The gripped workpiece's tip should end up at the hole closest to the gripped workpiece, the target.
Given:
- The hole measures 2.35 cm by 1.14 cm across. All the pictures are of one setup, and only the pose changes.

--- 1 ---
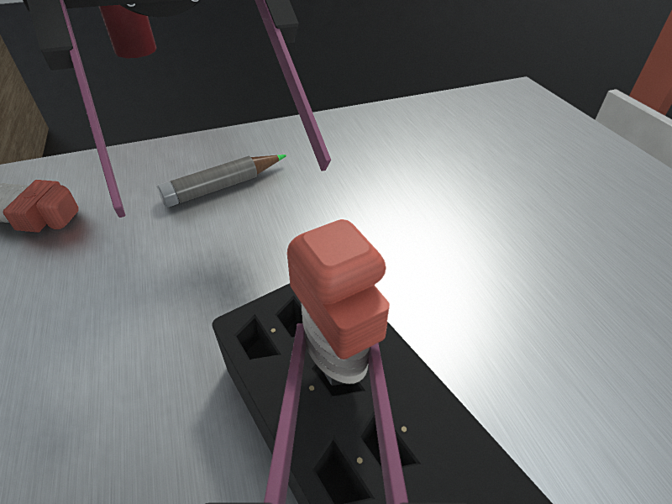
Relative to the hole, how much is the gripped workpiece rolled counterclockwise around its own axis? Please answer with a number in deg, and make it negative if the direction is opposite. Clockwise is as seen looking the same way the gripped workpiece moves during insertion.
-3
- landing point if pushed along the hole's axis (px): x=334, y=374

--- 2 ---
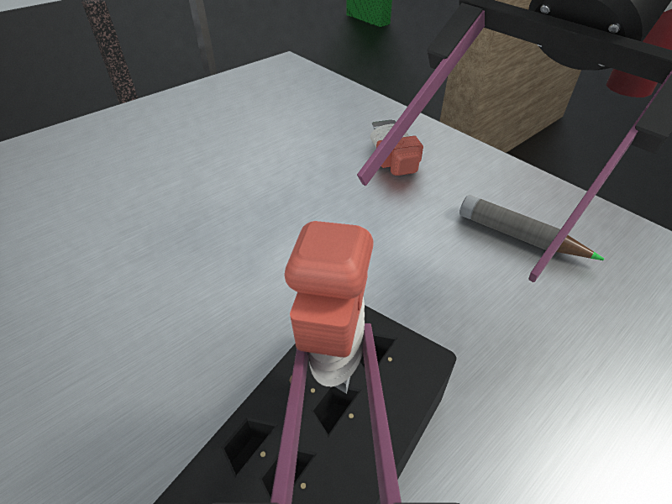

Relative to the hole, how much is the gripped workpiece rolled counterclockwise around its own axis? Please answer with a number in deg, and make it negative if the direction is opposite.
22
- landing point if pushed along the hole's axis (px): x=338, y=395

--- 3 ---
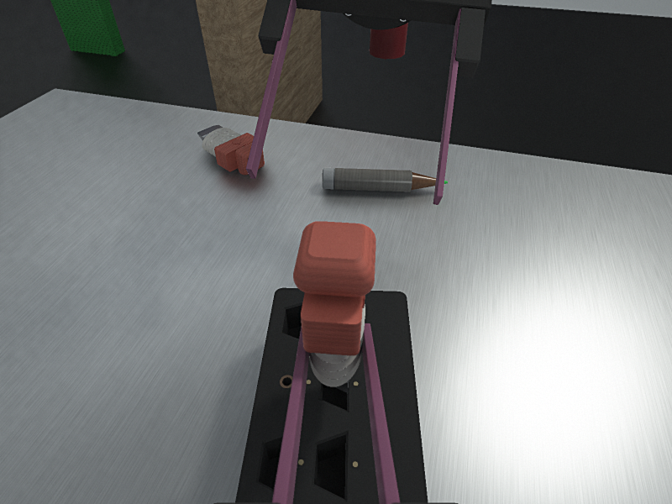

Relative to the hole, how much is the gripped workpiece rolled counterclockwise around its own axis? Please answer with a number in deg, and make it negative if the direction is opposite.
-3
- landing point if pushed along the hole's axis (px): x=336, y=388

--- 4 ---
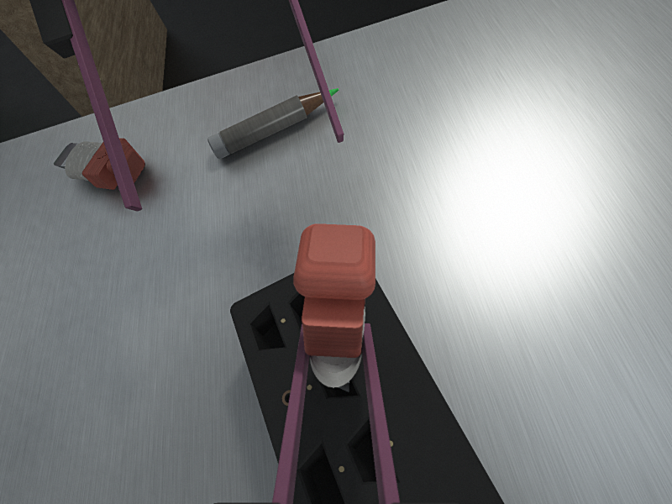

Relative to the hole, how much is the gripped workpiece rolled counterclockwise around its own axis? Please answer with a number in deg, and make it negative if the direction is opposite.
-26
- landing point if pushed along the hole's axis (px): x=338, y=372

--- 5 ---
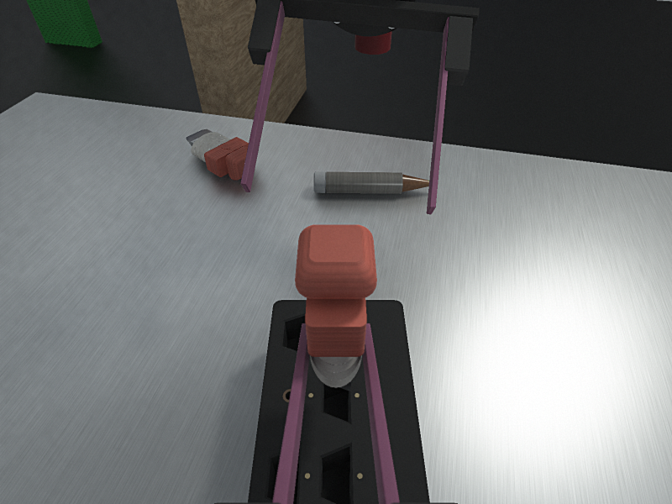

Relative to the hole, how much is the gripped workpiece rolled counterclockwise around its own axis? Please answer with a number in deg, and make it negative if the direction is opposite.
0
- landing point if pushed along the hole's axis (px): x=336, y=395

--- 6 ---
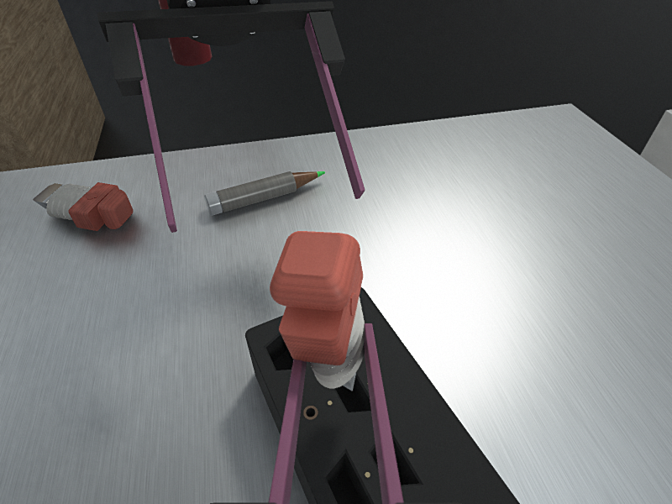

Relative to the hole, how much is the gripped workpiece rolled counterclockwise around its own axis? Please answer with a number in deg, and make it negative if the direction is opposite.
-40
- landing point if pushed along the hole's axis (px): x=344, y=394

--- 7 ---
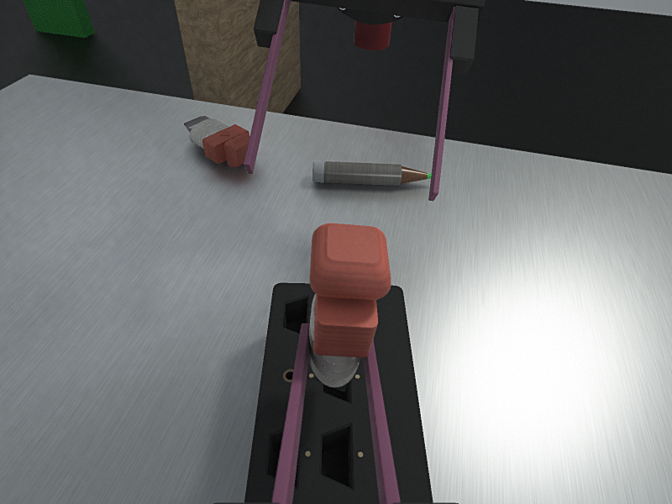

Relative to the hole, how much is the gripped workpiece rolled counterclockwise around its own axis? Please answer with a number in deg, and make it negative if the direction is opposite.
0
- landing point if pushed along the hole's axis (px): x=328, y=388

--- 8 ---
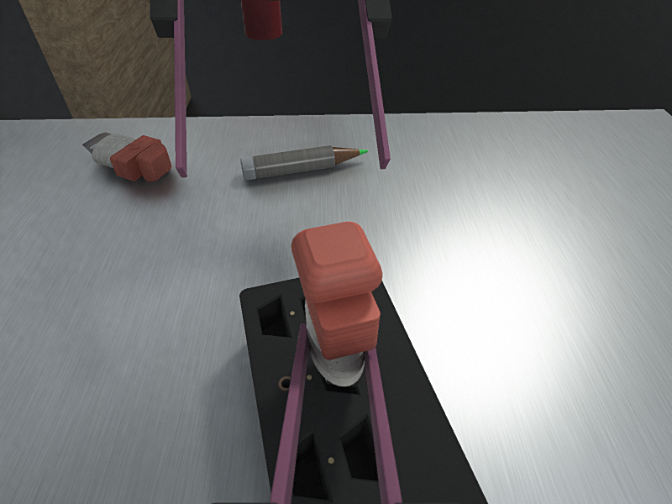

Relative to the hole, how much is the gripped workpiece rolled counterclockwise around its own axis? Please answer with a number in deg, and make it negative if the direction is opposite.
0
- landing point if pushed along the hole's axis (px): x=335, y=370
